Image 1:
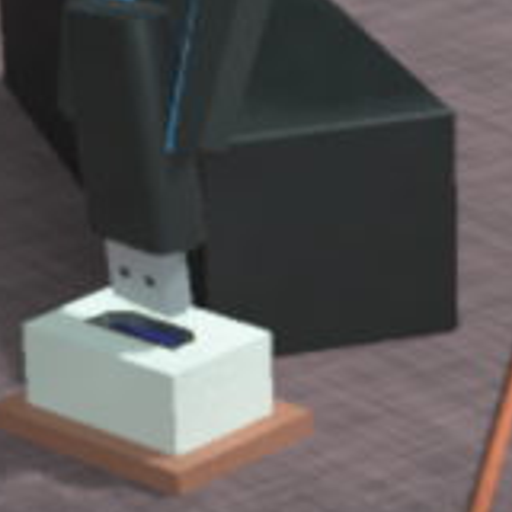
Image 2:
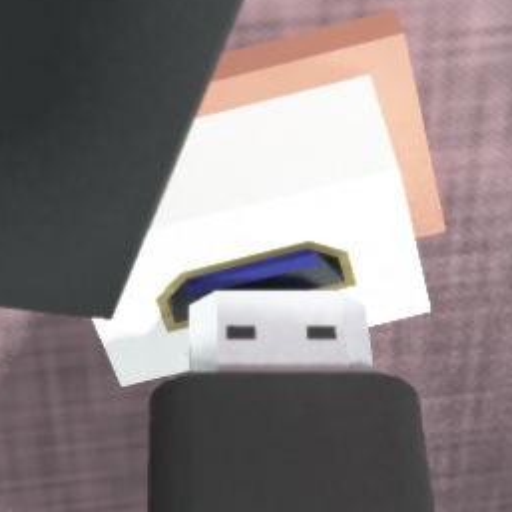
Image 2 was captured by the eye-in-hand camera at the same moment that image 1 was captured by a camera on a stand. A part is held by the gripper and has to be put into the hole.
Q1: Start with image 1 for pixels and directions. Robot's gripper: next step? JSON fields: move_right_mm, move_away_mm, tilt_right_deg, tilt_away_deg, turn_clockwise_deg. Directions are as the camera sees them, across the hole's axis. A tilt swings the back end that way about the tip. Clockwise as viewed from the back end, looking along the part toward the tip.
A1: {"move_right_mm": -1.6, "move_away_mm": 0.6, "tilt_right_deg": 5, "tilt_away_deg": -4, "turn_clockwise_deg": -14}
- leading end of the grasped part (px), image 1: (156, 304)
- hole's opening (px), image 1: (145, 328)
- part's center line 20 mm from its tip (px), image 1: (136, 154)
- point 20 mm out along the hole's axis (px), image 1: (138, 182)
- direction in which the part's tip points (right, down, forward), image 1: [0.14, 0.94, 0.32]
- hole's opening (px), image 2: (253, 282)
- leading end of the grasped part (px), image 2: (277, 306)
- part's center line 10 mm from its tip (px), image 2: (283, 414)
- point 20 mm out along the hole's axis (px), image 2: (293, 496)
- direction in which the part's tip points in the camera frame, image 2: [0.00, -0.61, 0.79]
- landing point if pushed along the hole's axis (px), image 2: (270, 272)
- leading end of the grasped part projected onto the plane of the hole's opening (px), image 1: (157, 329)
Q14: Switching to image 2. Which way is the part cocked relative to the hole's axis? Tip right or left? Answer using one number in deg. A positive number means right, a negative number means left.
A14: 6.2
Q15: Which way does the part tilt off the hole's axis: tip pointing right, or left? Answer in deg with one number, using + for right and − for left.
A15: 6.2
